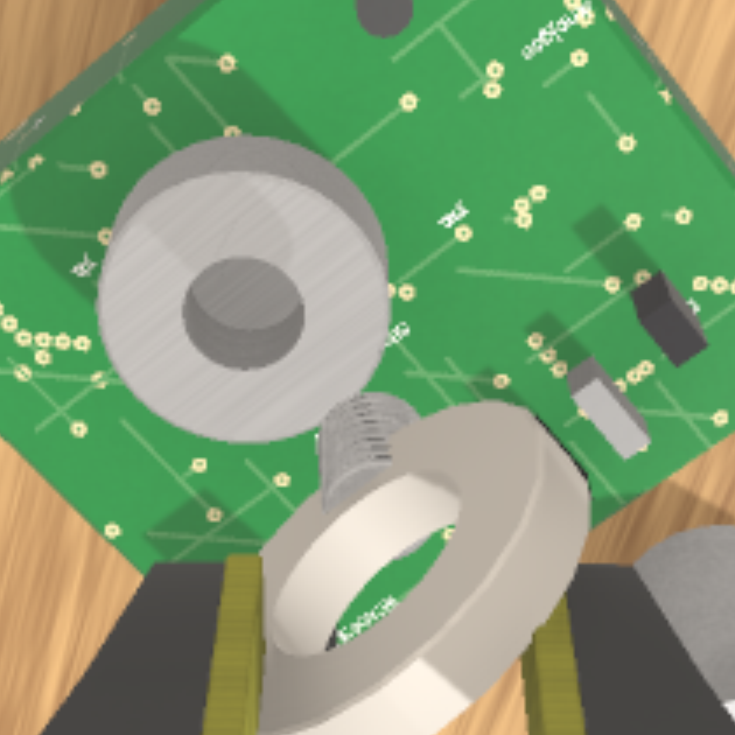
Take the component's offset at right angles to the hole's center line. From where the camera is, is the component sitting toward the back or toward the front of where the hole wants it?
back
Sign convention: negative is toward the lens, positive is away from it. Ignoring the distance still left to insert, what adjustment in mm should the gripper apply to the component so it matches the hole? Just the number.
-4.4
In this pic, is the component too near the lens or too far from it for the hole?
Too far
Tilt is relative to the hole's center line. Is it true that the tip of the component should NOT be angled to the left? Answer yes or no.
yes
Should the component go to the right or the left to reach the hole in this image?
The left
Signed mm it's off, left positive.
-9.6 mm
